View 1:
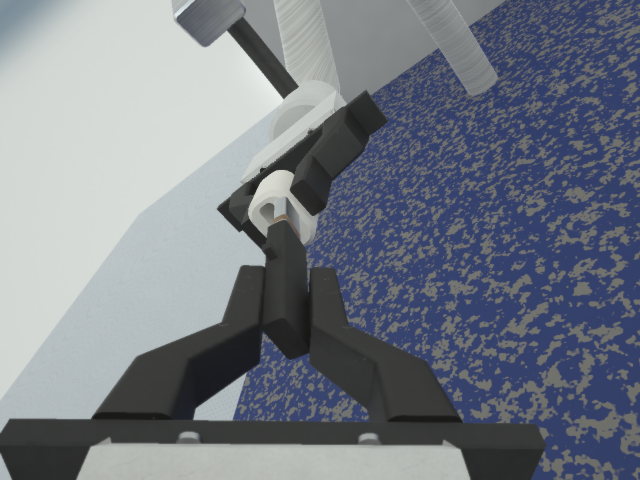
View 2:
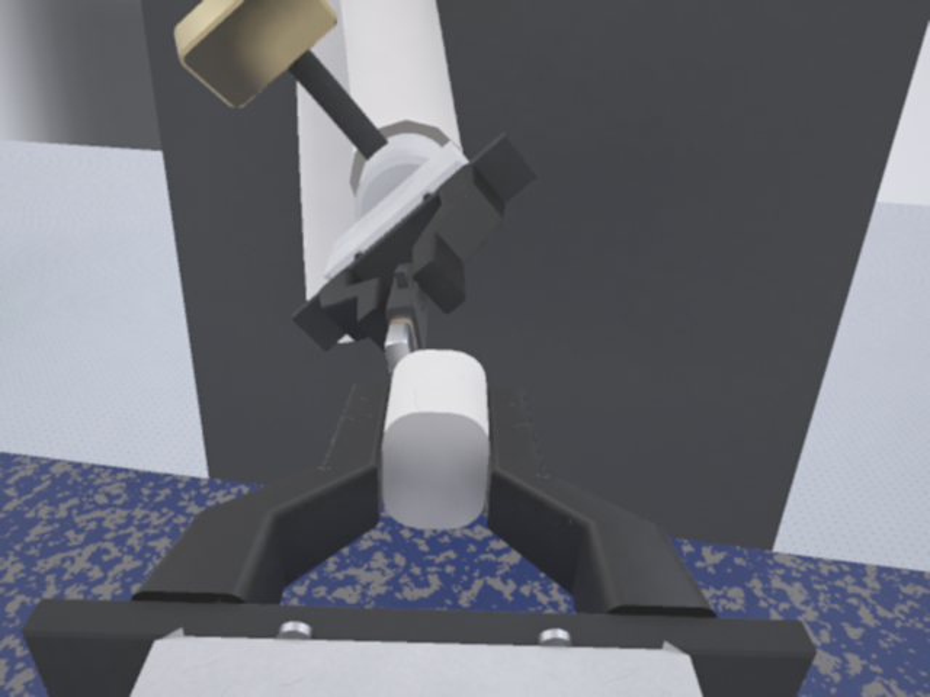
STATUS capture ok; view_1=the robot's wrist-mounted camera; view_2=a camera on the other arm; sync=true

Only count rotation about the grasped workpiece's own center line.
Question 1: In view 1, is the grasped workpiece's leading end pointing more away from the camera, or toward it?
away
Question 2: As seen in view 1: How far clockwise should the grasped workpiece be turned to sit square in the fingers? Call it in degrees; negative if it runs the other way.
31
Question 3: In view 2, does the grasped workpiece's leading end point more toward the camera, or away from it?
toward
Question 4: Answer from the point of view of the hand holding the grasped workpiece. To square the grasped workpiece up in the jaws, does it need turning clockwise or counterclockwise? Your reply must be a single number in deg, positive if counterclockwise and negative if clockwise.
-31
